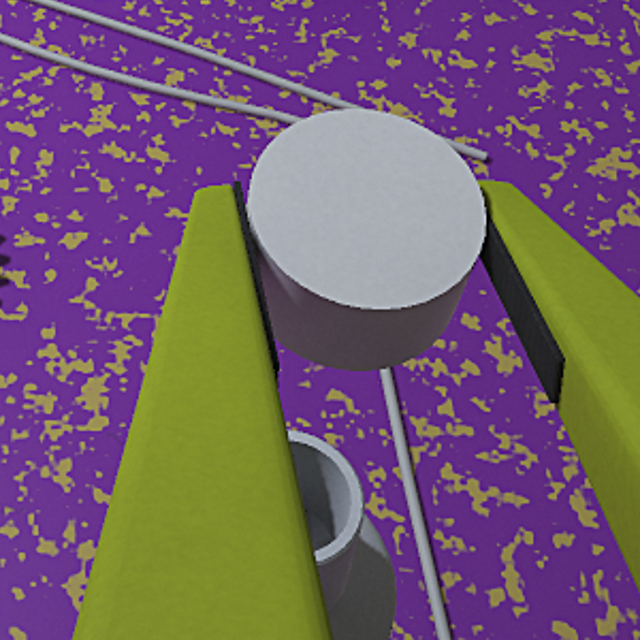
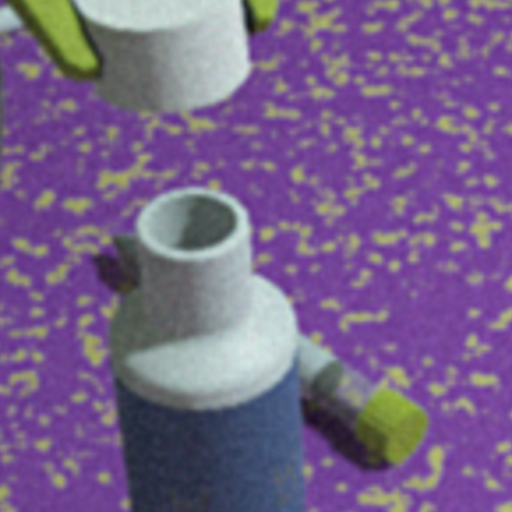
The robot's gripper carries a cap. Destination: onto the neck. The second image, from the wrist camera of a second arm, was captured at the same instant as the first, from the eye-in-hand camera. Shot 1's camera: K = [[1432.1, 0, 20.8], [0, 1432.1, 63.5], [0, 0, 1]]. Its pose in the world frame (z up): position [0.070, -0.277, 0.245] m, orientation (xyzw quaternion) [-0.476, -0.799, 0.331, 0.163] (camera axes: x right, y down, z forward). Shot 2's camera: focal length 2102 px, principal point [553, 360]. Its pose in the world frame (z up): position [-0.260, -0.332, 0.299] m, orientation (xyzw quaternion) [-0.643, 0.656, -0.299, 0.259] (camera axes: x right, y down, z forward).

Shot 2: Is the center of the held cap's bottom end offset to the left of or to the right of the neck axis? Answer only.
left

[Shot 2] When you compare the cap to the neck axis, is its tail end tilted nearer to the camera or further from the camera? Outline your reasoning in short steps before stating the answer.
If it were straight, the cap would be seen about 54° from end-on
It's seen about 60° from end-on
Its tail end leans 60 - 54 = 6° further from the camera, so its lower end points nearer to the camera
So: further

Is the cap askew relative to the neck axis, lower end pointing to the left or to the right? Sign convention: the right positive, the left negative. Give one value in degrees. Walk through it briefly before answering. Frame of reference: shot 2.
Lower end at [170, 74]
10 mm back along its center line: [160, 11]
If it were straight, that would be at [164, 14]
The difference has a component of 3.6 px to the left
At about 7.37 px/mm, that's 3.6 / 7.37 = 0.5 mm
Its tail end leans asin(0.5 / 10) = 3° that way, so its lower end points to the right
So: 3

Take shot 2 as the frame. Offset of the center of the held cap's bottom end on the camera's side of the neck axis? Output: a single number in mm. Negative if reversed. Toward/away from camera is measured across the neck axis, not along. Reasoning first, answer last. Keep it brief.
Shot 2: lower end at [170, 74], neck at [191, 222]
Shot 1: lower end at [347, 272], neck at [289, 495]
Let g be the gap along the axis, d the offset away from shot 2's camera, and s the offset to the right in shot 2
s ≈ -1.1 mm
In shot 2 it looks 21.0 mm out along the axis: 0.77 g + 0.64 d = 21.0
In shot 1 it looks 22.7 mm out along the axis: 0.46 g - 0.89 d + 0.08 s = 22.7
Solving: g = 34.0 mm, d = -8.1 mm
So: 8.1

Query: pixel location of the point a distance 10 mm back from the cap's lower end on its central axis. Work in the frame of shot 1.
[361, 222]

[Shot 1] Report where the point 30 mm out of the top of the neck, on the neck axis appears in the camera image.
[314, 356]

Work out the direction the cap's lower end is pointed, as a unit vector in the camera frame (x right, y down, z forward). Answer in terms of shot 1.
[0.04, 0.60, 0.80]

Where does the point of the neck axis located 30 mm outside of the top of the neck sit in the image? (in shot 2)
[176, 62]

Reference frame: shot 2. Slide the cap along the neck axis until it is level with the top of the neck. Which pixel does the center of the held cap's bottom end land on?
[188, 257]

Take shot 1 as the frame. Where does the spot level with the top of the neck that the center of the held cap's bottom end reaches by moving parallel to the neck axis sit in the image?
[315, 437]

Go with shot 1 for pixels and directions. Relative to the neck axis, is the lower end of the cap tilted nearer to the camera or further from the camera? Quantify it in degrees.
6° further

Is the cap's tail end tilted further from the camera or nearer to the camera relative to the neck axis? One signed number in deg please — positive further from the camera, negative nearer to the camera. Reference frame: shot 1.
-6

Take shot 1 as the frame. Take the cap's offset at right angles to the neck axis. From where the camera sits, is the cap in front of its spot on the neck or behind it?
behind

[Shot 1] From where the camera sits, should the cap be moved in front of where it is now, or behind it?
in front
